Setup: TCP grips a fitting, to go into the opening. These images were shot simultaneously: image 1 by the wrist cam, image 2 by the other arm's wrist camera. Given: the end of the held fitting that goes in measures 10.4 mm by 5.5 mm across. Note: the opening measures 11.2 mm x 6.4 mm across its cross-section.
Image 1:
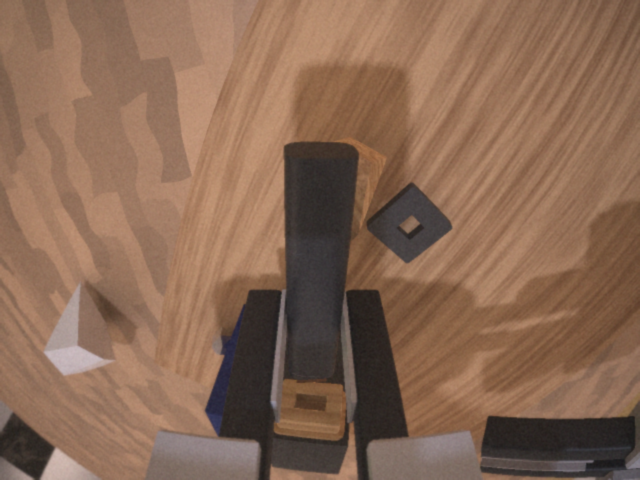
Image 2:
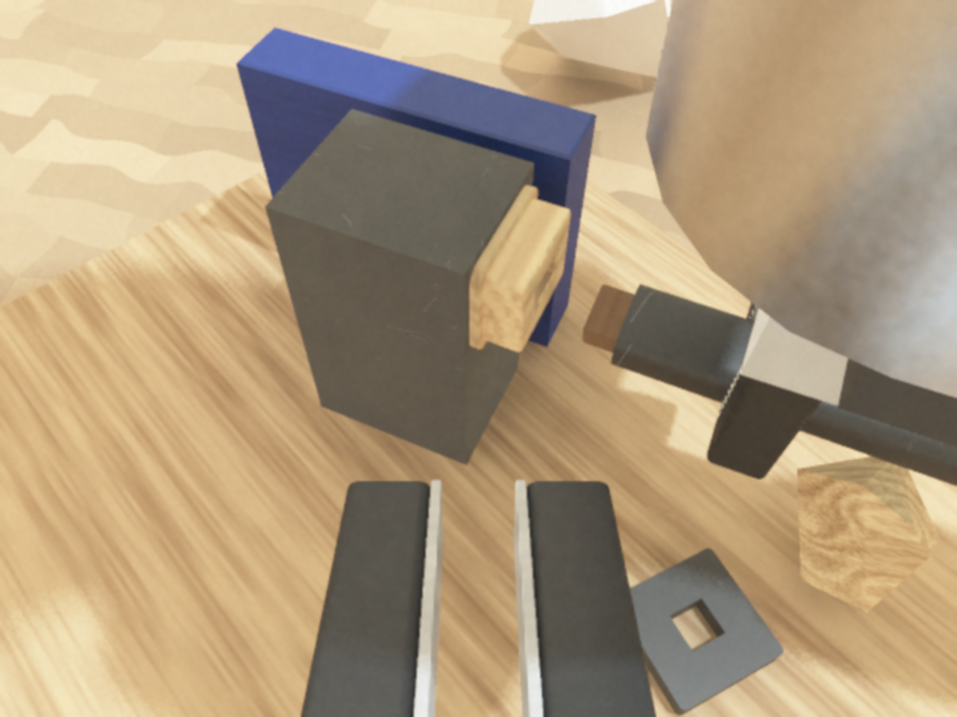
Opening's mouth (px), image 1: (310, 401)
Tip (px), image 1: (310, 376)
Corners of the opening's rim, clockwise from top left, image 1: (296, 392), (326, 395), (325, 410), (294, 407)
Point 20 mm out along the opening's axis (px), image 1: (312, 372)
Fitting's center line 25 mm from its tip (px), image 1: (312, 330)
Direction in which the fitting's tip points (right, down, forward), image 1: [-0.03, 0.84, 0.55]
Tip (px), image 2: (592, 312)
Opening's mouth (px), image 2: (545, 282)
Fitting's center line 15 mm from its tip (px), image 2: (668, 338)
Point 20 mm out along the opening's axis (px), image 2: (649, 316)
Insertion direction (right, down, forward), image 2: [-0.91, -0.34, 0.24]
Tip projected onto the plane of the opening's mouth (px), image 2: (545, 297)
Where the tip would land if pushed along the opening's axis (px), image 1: (310, 389)
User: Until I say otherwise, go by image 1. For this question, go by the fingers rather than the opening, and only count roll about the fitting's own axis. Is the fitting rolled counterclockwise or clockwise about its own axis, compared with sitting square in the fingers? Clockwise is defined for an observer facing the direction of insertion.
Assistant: Counterclockwise
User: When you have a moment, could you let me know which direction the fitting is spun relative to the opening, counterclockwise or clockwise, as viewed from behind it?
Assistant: Counterclockwise
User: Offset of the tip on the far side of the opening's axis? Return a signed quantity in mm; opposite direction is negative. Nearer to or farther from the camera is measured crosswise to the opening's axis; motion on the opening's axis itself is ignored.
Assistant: 5.2
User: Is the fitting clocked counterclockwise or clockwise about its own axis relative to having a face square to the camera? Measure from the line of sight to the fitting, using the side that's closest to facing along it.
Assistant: Counterclockwise
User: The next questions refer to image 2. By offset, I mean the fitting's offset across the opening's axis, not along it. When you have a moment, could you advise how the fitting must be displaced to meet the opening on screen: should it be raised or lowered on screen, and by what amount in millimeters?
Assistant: Raised, 2.7 mm
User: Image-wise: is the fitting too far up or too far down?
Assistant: Too far down
